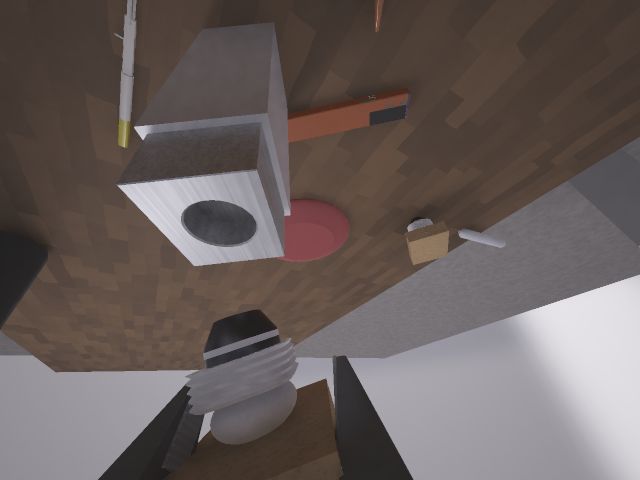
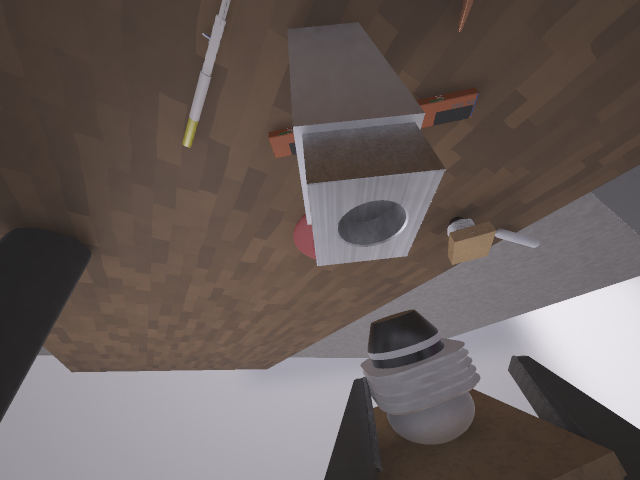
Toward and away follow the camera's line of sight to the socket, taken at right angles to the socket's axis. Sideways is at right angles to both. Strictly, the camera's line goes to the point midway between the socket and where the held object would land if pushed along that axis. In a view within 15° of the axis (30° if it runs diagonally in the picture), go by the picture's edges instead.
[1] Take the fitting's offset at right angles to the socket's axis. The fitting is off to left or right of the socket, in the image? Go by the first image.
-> Right

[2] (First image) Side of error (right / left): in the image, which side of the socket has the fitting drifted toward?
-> Right

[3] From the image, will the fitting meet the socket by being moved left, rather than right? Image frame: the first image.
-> Yes

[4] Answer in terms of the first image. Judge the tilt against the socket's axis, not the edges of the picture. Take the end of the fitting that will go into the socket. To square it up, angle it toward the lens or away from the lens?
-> Away from the lens

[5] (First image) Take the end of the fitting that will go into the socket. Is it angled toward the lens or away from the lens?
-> Toward the lens

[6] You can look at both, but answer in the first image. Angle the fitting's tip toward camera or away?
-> away

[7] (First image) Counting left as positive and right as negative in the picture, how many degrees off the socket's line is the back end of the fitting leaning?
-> -18°

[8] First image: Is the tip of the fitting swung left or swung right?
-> It's swung left.

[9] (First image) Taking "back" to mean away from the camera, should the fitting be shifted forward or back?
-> forward

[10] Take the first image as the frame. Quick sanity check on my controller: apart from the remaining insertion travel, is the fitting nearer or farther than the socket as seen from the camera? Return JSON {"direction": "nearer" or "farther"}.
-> {"direction": "farther"}

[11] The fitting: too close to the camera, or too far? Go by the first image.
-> Too far
